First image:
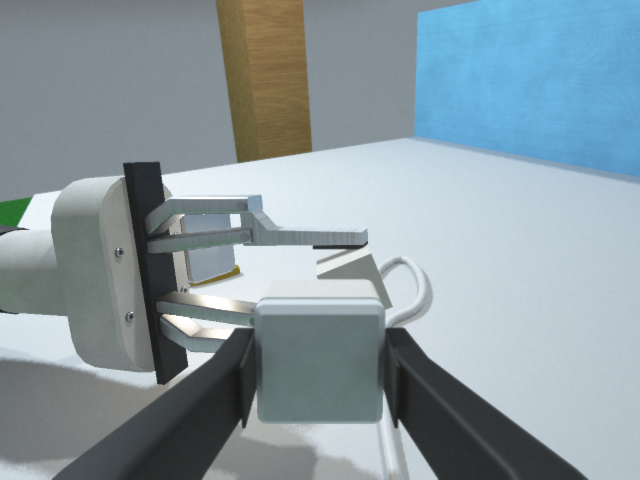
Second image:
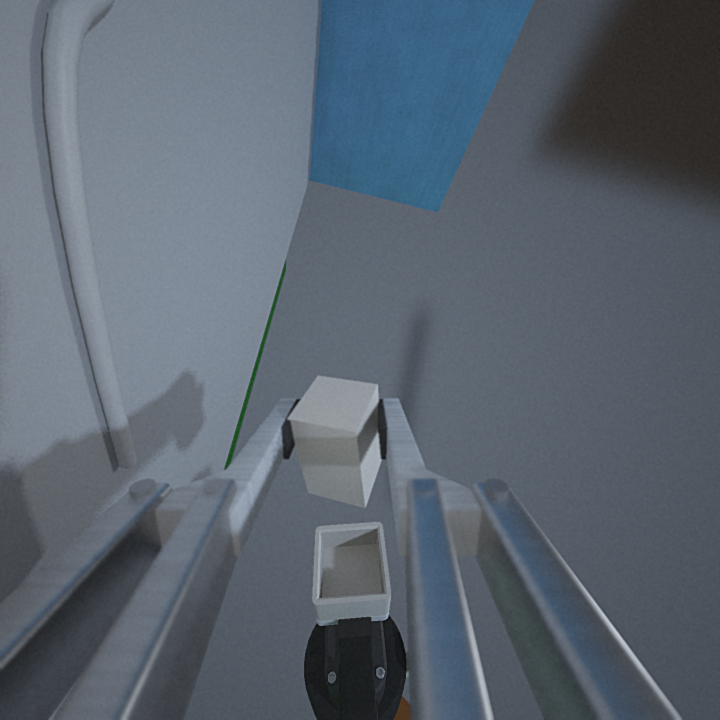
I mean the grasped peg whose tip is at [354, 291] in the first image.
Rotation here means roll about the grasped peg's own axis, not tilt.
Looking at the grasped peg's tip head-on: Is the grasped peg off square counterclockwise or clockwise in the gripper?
counterclockwise

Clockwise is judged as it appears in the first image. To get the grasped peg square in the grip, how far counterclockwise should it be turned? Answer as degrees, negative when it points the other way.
-18

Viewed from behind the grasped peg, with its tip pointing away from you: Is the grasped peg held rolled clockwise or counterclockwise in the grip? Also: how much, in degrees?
18° clockwise
